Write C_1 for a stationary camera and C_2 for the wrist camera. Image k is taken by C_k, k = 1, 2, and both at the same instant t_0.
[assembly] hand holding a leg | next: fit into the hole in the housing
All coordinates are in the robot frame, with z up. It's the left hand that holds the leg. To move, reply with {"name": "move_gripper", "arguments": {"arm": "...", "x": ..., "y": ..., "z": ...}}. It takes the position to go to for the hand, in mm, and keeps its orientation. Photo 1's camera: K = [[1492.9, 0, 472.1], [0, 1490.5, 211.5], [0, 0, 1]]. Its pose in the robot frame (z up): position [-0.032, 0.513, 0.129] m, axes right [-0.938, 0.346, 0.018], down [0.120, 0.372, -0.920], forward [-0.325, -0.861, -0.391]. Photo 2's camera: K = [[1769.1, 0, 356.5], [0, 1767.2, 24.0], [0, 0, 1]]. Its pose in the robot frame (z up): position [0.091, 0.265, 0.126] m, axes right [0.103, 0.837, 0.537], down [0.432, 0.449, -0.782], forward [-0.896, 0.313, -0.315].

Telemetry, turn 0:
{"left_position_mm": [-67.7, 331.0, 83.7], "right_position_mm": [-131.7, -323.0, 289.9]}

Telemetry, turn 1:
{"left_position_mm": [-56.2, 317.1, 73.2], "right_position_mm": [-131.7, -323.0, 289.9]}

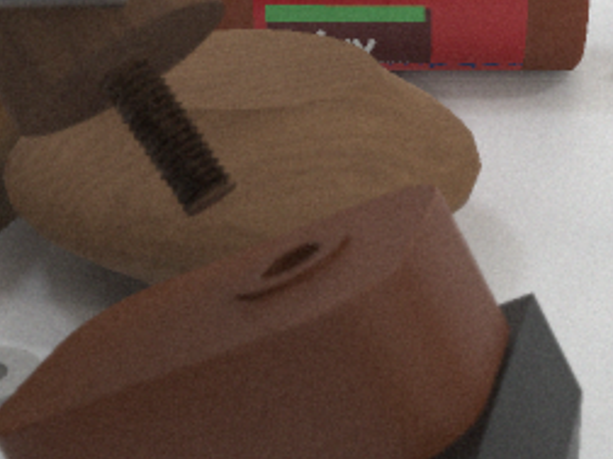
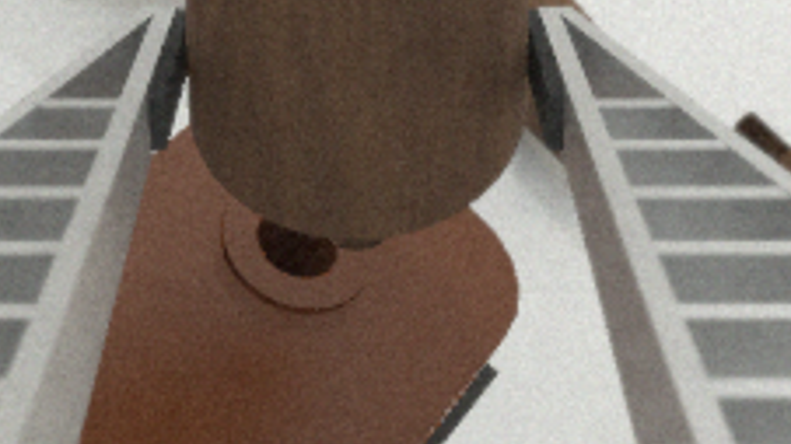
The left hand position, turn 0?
[-67.7, 331.0, 83.7]
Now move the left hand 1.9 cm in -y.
{"name": "move_gripper", "arguments": {"arm": "left", "x": -56.2, "y": 298.1, "z": 73.2}}
